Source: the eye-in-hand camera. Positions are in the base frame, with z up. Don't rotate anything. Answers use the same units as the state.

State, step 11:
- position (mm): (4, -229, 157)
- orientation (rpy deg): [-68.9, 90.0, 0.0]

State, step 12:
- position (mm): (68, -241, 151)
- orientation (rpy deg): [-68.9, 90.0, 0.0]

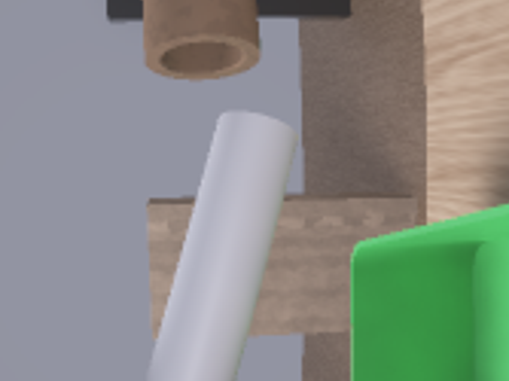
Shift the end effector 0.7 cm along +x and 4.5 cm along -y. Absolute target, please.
(75, -286, 151)
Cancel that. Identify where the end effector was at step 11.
(4, -229, 157)
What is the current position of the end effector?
(68, -241, 151)
